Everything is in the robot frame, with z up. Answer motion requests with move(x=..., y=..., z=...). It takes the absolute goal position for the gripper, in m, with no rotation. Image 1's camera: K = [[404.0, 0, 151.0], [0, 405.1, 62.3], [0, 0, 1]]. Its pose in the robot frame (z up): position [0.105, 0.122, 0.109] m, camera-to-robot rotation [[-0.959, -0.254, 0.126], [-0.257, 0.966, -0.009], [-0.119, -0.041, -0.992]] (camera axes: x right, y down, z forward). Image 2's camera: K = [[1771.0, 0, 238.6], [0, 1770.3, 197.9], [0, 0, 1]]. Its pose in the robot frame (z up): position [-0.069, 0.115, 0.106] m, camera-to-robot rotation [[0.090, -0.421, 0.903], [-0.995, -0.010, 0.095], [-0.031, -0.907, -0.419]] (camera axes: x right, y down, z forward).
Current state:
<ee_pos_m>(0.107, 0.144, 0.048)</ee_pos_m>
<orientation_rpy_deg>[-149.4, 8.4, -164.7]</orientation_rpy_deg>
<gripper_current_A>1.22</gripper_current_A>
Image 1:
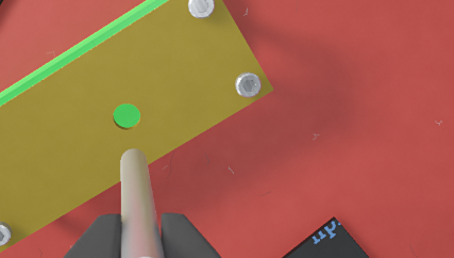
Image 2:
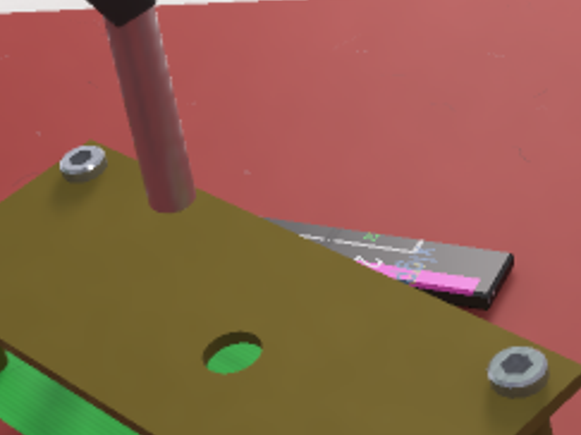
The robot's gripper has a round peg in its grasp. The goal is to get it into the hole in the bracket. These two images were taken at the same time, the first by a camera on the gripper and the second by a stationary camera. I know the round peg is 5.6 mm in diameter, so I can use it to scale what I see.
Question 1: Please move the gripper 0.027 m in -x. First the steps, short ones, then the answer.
Now at (0.107, 0.144, 0.048)
Move by (-0.027, 0.000, 0.000)
x: 0.107 - 0.027 = 0.080
y: 0.144 + 0.000 = 0.144
z: 0.048 + 0.000 = 0.048
Answer: move(x=0.080, y=0.144, z=0.048)
